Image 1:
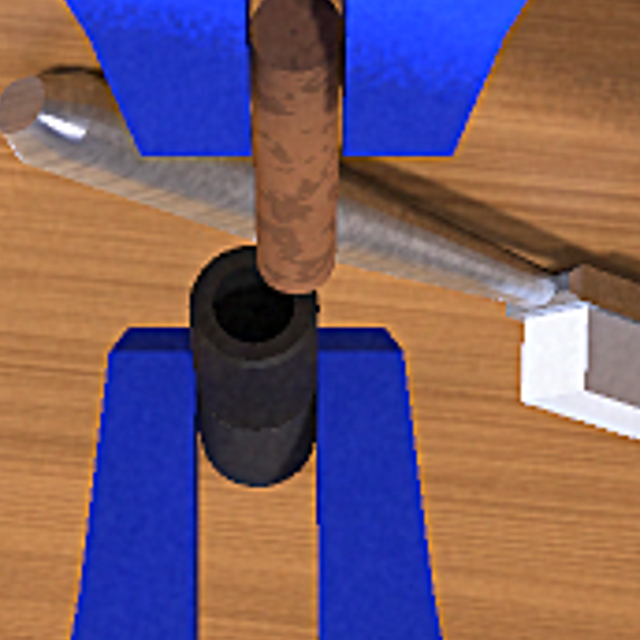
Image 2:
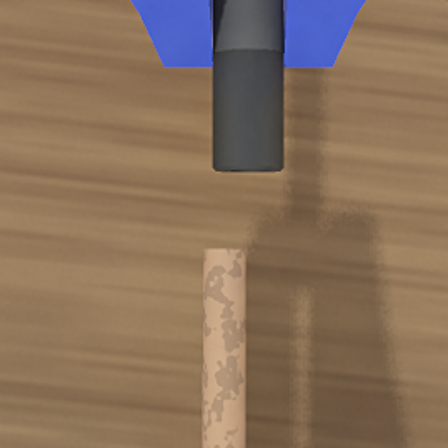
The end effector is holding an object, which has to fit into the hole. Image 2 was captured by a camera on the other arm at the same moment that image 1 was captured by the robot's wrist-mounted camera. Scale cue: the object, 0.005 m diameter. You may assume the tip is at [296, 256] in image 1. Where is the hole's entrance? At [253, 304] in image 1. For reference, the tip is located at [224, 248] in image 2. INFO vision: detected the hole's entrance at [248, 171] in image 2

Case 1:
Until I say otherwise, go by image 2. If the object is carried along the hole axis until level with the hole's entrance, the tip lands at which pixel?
[224, 171]

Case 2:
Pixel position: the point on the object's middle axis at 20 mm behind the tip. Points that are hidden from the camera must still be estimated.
[224, 424]

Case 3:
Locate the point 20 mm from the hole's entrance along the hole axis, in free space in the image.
[248, 343]

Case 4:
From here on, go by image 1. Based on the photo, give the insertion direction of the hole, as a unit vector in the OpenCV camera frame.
[0.00, 0.44, 0.90]

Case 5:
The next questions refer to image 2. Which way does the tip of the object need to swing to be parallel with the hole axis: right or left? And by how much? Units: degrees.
0°

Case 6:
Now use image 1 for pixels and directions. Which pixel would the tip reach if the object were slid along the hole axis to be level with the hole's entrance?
[296, 304]

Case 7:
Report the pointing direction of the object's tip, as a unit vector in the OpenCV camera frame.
[0.00, 0.44, 0.90]

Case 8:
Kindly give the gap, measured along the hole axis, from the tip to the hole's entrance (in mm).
9.1 mm

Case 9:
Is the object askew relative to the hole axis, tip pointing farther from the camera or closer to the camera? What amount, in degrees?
0°

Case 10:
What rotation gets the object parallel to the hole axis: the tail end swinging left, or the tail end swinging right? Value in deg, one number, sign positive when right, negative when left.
0

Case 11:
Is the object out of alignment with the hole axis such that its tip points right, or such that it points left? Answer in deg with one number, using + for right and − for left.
0
